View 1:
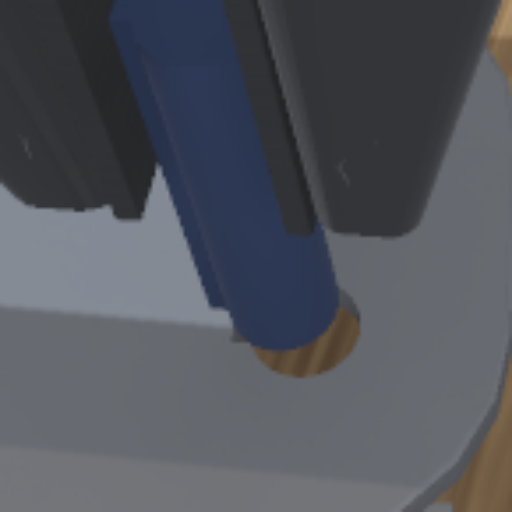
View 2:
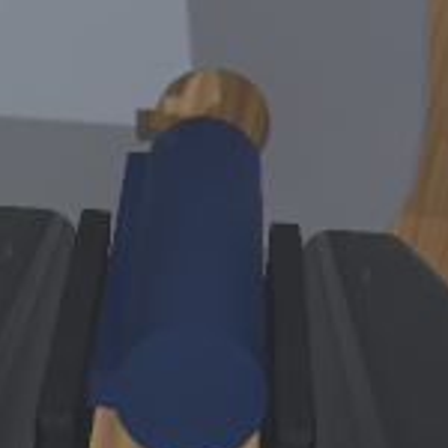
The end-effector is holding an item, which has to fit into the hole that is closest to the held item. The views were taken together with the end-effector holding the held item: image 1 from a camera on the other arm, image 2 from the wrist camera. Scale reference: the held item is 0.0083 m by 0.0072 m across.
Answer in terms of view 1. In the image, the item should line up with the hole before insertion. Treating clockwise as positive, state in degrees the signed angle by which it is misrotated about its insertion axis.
+6°
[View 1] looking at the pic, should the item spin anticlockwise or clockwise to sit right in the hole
anticlockwise
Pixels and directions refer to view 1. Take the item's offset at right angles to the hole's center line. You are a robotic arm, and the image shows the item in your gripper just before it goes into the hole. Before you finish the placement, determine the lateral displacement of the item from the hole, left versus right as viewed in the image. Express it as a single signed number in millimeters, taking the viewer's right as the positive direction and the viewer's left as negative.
-0.9 mm
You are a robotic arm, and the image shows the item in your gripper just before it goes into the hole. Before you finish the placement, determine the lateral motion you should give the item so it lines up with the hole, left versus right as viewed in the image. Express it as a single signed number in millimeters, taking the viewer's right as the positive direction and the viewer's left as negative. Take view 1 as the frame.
+0.9 mm
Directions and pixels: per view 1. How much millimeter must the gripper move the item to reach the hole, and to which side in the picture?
0.9 mm to the right
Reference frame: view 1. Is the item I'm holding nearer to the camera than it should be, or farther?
It's nearer than it should be.
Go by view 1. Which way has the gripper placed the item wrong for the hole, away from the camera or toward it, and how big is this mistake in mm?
Toward the camera, 1.0 mm.
